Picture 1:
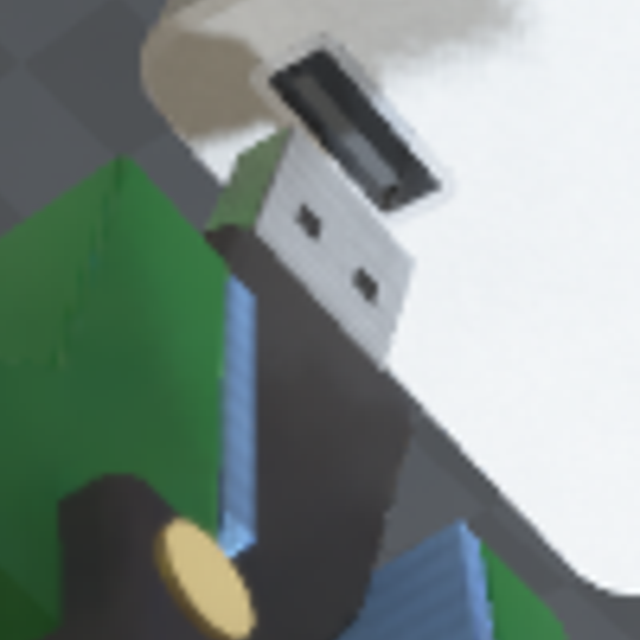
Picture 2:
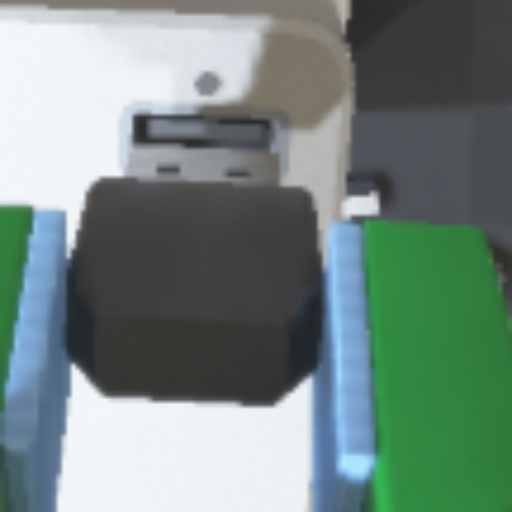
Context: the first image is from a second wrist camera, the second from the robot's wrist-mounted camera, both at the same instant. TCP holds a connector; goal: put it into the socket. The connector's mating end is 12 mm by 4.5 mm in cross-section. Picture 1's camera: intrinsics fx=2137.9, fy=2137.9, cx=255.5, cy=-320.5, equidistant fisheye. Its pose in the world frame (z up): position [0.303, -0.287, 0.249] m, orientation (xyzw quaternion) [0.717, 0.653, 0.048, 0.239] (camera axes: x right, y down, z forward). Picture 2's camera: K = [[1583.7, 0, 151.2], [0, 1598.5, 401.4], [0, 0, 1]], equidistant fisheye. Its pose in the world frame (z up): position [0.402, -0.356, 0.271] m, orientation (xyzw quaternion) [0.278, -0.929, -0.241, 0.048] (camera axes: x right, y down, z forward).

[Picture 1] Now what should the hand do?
It's lined up and straight, so slide it straight in.
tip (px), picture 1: (328,207)
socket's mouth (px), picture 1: (354,133)
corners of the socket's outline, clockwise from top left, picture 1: (264,78), (324,45), (444,187), (383,217)
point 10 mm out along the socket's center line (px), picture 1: (319,233)
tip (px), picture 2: (203,173)
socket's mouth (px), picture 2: (204,143)
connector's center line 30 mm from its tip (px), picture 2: (192,338)
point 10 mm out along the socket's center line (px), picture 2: (202,185)
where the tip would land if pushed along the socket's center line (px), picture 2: (204,143)
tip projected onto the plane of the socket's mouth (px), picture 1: (354,133)

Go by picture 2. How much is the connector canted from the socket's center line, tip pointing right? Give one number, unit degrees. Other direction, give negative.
0.4

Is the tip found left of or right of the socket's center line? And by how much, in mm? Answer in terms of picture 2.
0.0 mm

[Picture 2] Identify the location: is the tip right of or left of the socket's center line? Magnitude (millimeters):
0.0 mm
